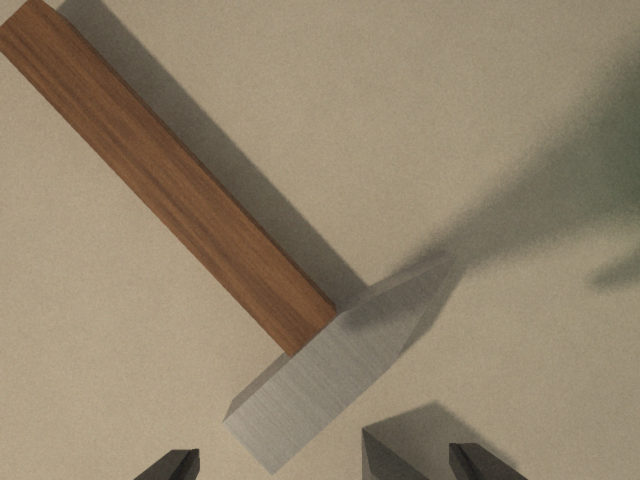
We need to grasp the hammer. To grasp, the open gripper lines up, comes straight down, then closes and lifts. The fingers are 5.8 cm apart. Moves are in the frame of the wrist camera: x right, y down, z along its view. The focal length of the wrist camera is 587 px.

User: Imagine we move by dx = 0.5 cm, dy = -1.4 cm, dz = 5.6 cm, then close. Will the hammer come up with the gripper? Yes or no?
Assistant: No

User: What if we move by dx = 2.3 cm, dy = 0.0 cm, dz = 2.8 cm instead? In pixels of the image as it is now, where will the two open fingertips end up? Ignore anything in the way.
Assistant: (301, 421) and (507, 416)

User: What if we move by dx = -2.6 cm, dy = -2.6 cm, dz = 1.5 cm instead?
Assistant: (110, 336) and (334, 331)
